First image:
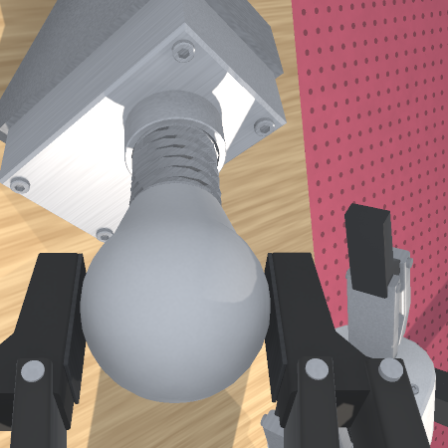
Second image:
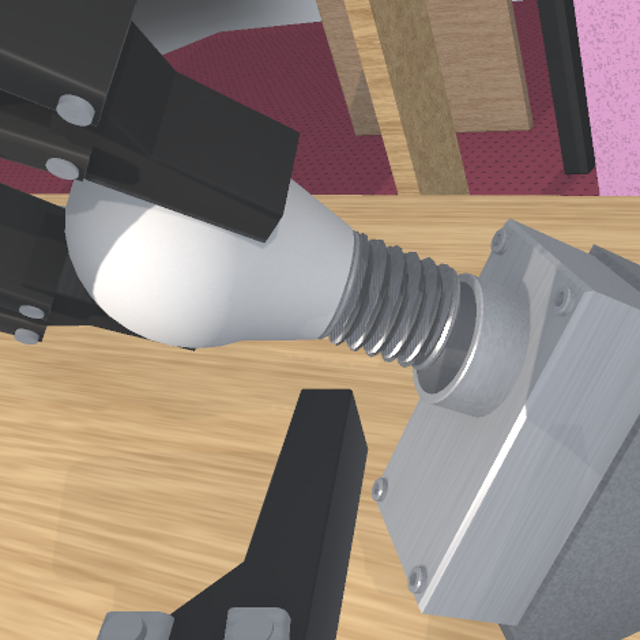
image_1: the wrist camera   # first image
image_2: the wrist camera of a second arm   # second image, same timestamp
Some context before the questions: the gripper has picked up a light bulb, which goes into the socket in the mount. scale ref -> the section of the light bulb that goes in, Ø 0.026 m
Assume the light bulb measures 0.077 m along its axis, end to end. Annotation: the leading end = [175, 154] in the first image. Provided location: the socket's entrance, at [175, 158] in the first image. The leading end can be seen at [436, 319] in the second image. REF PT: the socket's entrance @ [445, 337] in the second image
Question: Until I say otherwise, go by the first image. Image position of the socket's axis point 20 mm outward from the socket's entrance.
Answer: [179, 205]
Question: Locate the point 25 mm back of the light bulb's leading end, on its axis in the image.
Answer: [175, 214]
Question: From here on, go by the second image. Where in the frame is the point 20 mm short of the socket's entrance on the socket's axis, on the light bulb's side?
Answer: [366, 310]
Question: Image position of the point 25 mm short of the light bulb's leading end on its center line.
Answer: [334, 284]
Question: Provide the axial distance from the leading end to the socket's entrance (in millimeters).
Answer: 2
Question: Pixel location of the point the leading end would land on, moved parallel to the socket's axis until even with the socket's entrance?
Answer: [445, 322]
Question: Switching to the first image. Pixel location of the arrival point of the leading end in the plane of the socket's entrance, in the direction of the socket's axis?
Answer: [174, 148]
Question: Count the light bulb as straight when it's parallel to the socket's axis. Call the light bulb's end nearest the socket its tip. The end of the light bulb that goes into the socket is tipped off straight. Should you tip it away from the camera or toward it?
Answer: toward
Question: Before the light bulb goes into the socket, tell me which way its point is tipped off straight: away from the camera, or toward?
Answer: Away
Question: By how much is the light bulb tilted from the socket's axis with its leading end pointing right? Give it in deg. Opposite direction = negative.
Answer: 3
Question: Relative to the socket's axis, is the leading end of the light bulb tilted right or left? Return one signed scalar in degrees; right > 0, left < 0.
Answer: 3
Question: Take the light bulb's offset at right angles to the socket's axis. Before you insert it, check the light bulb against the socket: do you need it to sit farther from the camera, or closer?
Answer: Farther
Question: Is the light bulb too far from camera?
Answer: No
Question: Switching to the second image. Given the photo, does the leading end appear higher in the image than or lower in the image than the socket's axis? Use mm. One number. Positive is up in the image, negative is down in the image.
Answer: 3
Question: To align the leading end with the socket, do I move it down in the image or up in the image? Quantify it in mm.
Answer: 3 mm down
